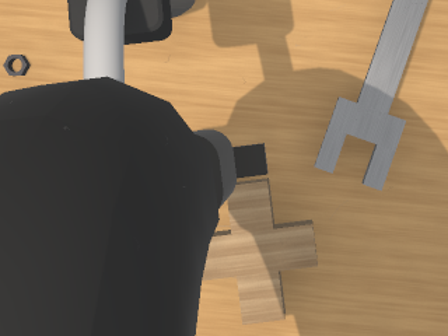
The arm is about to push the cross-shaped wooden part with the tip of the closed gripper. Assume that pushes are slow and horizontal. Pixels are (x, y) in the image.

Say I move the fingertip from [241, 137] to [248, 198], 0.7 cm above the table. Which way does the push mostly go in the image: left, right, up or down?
down

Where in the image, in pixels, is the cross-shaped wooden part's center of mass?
[256, 249]

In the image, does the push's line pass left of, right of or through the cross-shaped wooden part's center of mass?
Through it

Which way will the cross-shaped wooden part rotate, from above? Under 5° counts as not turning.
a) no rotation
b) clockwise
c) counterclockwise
a
